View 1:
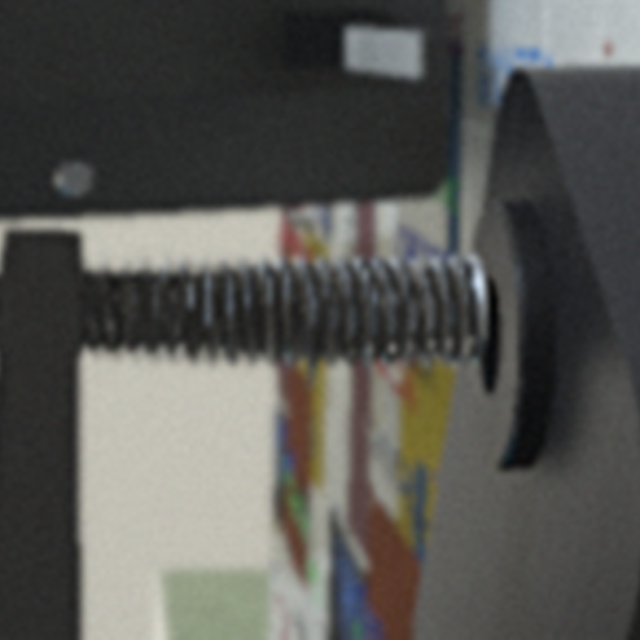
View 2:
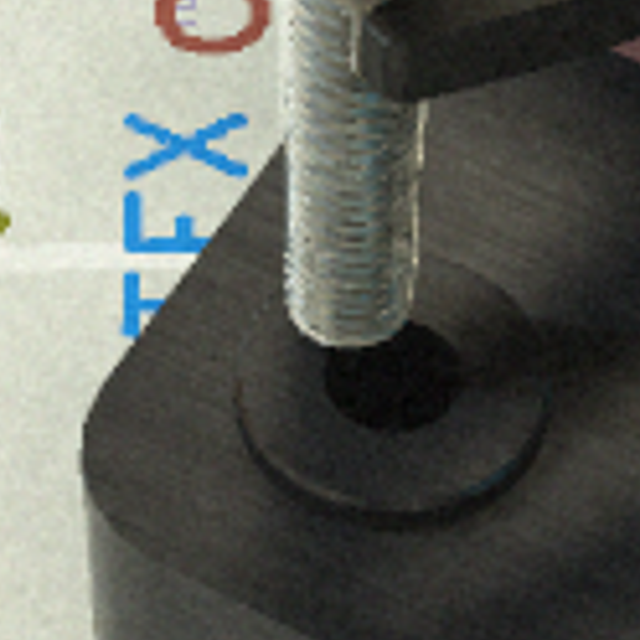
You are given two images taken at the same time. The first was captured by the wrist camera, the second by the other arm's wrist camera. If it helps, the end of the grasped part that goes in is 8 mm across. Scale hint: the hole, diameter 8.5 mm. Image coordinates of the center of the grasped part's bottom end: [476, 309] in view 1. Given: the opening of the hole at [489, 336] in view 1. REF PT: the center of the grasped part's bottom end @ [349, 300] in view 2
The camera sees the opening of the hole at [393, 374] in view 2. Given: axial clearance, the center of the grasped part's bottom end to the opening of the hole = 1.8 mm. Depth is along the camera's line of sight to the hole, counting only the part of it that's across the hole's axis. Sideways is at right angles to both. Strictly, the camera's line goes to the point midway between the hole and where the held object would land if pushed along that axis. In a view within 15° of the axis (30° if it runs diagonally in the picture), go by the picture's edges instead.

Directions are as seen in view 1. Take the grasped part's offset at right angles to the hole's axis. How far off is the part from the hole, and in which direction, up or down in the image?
1.9 mm up
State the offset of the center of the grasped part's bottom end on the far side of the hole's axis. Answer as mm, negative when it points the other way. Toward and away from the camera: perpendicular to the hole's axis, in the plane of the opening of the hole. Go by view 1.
-4.7
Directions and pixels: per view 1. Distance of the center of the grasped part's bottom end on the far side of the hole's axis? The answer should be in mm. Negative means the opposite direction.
-4.7
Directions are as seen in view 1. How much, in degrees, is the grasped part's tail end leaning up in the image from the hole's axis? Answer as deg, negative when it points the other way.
0
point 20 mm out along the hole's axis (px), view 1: [206, 339]
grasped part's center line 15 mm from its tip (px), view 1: [257, 312]
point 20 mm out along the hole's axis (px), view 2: [405, 168]
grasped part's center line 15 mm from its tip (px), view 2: [354, 144]
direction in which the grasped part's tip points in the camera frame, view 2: [0.00, 0.56, 0.83]
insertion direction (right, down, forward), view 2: [0.00, 0.56, 0.83]
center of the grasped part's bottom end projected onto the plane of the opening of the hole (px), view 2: [348, 317]
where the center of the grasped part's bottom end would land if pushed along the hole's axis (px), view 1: [503, 309]
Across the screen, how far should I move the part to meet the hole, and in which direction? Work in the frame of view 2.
2.9 mm to the right
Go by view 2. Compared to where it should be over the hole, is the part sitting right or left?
left
